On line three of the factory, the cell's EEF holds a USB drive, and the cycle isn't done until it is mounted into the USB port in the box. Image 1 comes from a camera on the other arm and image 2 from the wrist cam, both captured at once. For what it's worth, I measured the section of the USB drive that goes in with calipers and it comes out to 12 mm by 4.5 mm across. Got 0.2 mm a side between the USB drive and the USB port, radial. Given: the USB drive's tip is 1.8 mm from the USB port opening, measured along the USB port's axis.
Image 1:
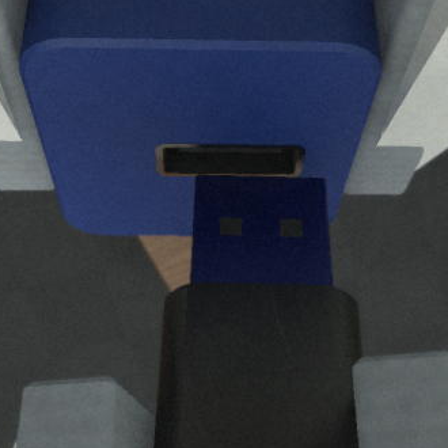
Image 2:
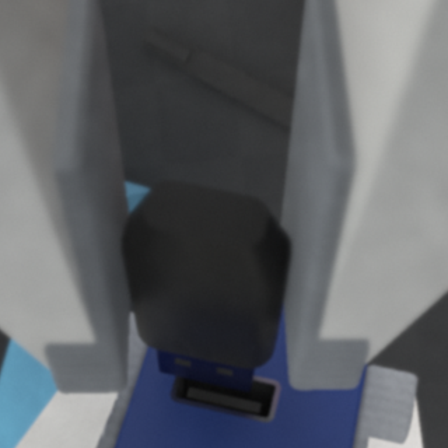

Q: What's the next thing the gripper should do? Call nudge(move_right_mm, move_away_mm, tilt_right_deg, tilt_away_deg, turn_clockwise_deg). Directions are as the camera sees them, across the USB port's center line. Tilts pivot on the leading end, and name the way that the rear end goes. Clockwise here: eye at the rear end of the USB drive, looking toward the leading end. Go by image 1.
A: nudge(-2.7, -2.1, 1, 7, 1)

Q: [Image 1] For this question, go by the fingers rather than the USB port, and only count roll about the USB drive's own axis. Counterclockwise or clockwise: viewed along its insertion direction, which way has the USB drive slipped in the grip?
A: It has slipped clockwise in the grip.

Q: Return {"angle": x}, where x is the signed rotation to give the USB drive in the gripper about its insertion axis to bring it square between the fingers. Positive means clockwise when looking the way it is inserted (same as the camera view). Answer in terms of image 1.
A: {"angle": -14.1}
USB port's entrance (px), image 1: (229,160)
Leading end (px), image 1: (259,188)
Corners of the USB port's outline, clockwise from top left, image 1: (162,146), (299,148), (293,174), (163,172)
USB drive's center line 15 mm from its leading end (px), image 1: (260,337)
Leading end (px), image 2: (208,366)
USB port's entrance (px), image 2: (225,391)
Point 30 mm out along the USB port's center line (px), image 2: (230,255)
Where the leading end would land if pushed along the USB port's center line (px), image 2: (208,373)
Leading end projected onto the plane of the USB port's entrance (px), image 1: (259,171)
